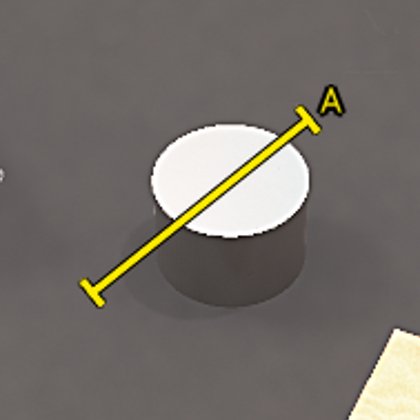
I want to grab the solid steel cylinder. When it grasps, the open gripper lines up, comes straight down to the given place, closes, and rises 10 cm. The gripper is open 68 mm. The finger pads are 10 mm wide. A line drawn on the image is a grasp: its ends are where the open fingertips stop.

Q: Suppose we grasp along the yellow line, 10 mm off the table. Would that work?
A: Yes
